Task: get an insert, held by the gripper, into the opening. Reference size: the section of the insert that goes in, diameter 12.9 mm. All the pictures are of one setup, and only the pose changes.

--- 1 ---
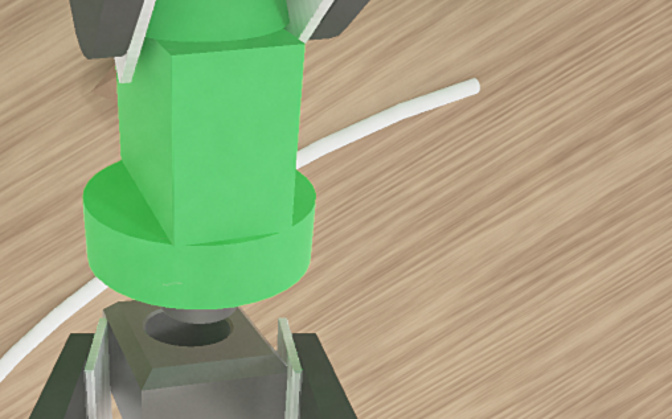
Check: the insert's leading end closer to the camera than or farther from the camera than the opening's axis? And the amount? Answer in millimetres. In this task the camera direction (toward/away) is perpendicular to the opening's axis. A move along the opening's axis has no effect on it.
7.4 mm closer
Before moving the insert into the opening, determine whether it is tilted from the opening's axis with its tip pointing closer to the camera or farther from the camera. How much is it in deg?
6° farther

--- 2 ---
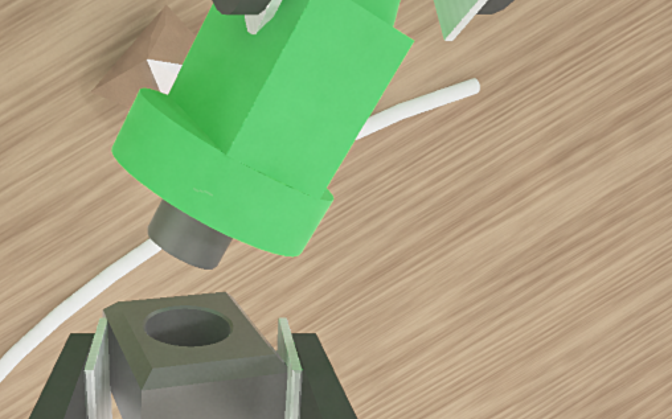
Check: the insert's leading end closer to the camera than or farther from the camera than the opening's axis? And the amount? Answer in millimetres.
1.1 mm closer
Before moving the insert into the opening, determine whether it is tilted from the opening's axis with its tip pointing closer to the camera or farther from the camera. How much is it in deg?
5° closer

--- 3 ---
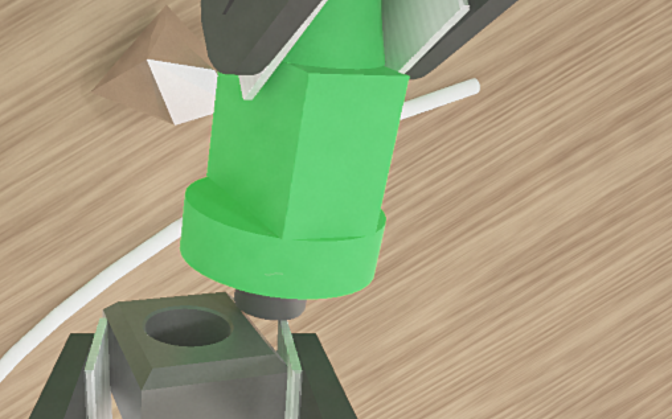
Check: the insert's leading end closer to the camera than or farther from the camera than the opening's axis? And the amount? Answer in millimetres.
8.7 mm farther

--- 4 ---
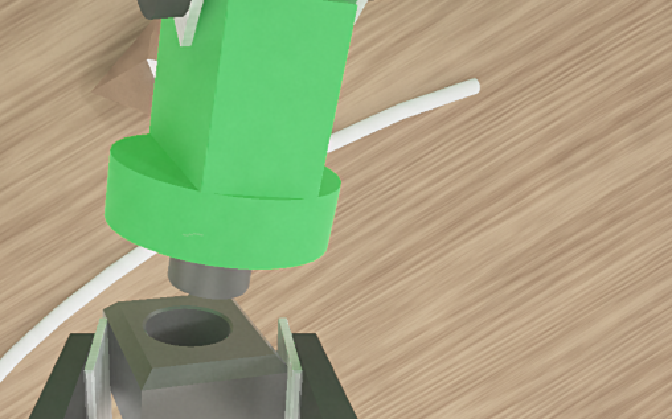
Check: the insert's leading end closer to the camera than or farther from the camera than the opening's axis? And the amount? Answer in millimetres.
7.9 mm closer
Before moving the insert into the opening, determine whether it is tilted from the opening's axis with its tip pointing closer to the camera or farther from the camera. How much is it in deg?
2° closer

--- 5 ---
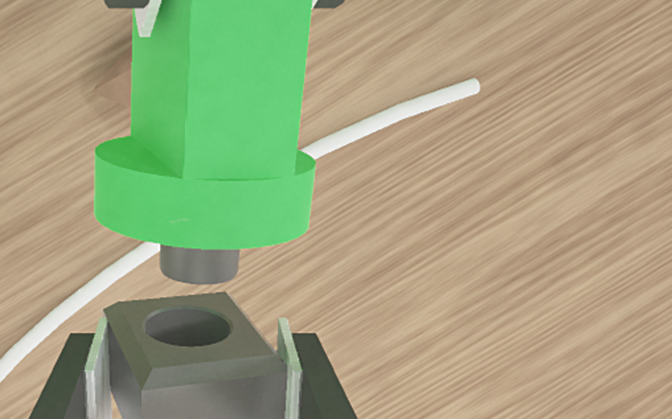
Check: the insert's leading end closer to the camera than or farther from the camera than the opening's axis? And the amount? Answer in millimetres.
1.5 mm closer
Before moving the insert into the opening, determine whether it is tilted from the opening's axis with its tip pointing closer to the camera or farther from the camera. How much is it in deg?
4° closer

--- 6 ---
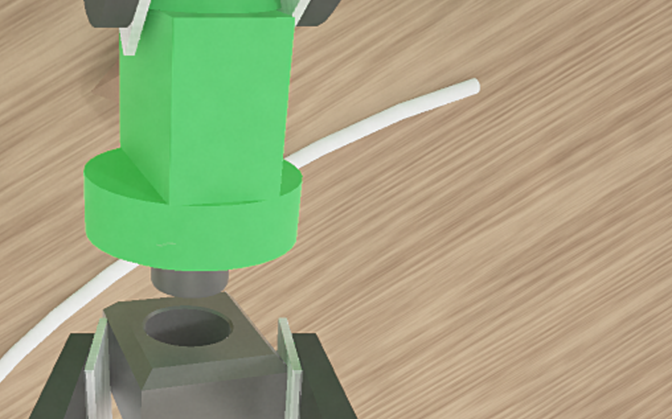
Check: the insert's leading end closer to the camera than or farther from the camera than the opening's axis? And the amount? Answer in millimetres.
0.0 mm
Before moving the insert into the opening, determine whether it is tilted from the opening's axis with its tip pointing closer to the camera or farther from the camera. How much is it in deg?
0°

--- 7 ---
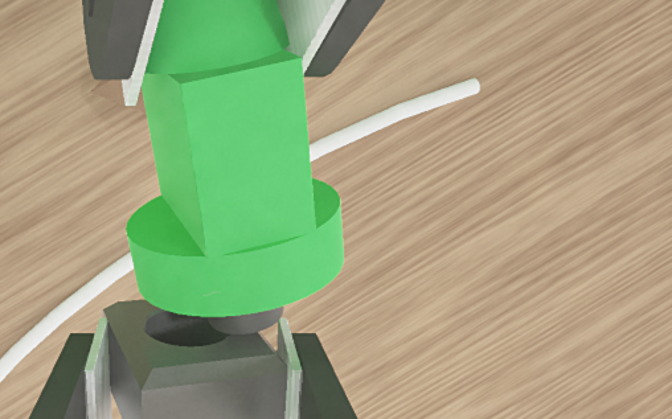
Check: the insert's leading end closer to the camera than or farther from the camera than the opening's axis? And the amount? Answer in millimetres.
0.2 mm closer
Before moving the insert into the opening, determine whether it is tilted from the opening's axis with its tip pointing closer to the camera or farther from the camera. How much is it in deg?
2° farther
